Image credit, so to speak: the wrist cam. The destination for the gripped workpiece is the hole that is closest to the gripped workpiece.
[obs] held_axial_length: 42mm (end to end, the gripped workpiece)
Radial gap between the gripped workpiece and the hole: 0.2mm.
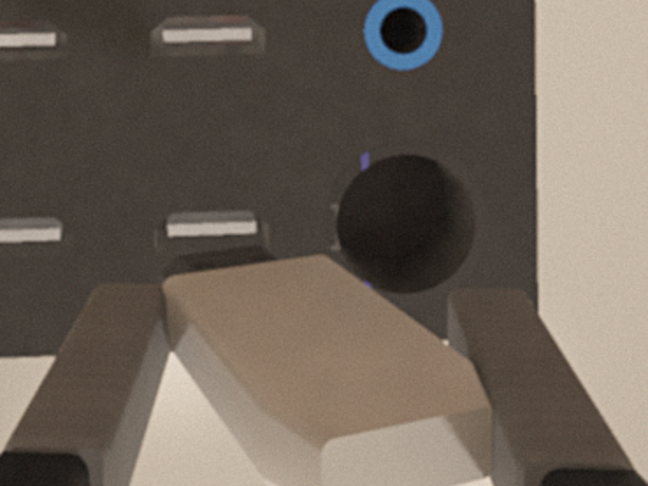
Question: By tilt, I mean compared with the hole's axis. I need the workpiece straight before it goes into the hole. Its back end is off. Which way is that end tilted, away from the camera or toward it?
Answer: Away from the camera.

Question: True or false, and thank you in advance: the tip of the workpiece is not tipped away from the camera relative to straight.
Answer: True

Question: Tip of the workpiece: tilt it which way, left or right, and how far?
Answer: 16° to the right

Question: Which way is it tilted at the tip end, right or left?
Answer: left

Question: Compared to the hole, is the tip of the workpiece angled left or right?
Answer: Left.
